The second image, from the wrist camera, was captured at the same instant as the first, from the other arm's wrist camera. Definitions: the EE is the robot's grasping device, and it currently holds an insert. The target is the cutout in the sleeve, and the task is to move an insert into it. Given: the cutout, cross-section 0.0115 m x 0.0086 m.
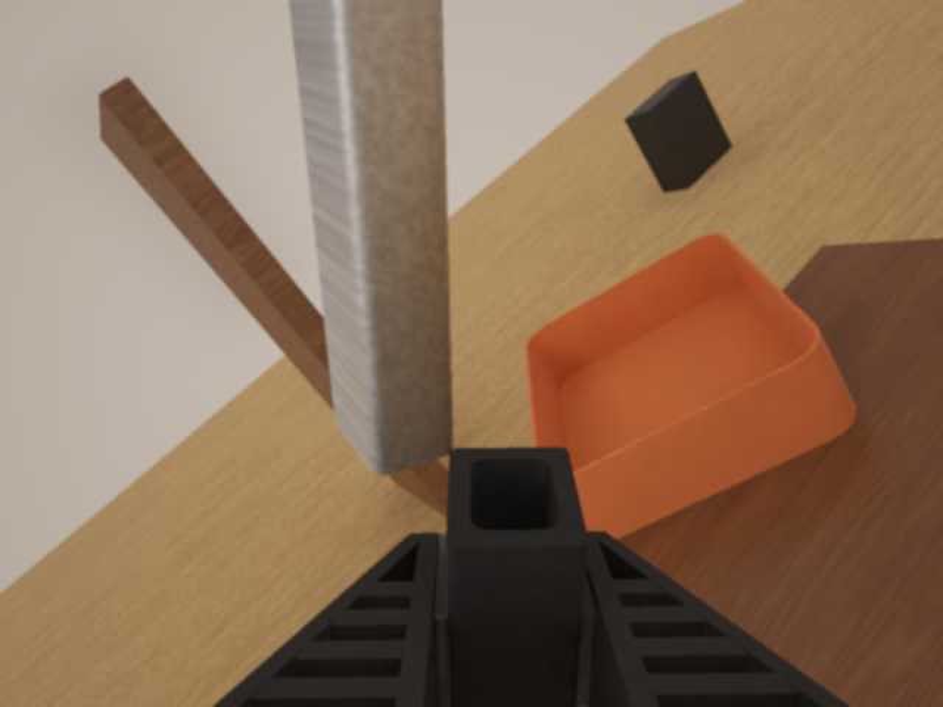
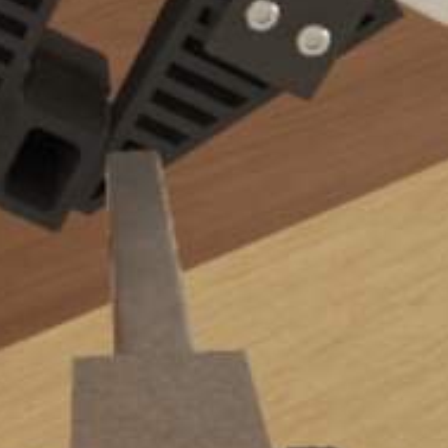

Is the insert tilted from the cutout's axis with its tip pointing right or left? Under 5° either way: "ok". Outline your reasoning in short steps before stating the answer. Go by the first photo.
Tip at (392, 436)
30 mm back along its center line: (365, 42)
If it were straight, that would be at (365, 42)
The difference has a component of 0.1 px right
At about 15.56 px/mm, that's 0.1 / 15.56 = 0.0 mm
Its back end leans asin(0.0 / 30) = 0° that way
Answer: ok
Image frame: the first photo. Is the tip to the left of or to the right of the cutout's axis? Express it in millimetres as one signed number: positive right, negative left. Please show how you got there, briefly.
Tip at (392, 436), cutout at (512, 491)
Gap along the axis ≈ 11.2 mm
Pushed straight in, it lands at (400, 541)
Its miss has a component of 113.2 px left
Scale that way ≈ 10.53 px/mm
Offset = 113.2 / 10.53 = 10.8 mm
Answer: -10.8
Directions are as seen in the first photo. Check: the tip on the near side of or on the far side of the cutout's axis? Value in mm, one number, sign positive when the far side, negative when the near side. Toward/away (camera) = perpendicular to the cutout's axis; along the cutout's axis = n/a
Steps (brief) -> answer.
The first photo: tip at (392, 436), cutout at (512, 491)
The second photo: tip at (133, 186), cutout at (41, 170)
Let g be the gap along the axis, d the offset away from the first photo's camera, and s the offset to the right in the first photo
s ≈ -10.7 mm
In the first photo it looks 4.2 mm out along the axis: 0.8 g + 0.6 d + 0.06 s = 4.2
In the second photo it looks 0.7 mm out along the axis: 0.34 g + 0.9 d - 0.29 s = 0.7
Solving: g = 11.2 mm, d = -6.9 mm
Answer: -6.9
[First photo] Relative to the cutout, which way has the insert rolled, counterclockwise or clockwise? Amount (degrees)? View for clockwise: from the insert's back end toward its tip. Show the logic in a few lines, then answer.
Across its tip, its midline runs from (352, 448) to (431, 425)
Matched to the cutout, that would run from (350, 436) to (435, 436)
So it's rolled about 29° counterclockwise
Answer: counterclockwise, 29°
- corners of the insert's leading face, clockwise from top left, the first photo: (331, 420), (407, 399), (459, 454), (375, 480)
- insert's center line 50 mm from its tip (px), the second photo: (154, 378)
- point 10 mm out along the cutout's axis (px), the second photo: (38, 195)
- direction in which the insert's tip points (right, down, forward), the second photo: [-0.01, -0.34, 0.94]
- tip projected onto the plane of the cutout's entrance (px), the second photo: (130, 158)
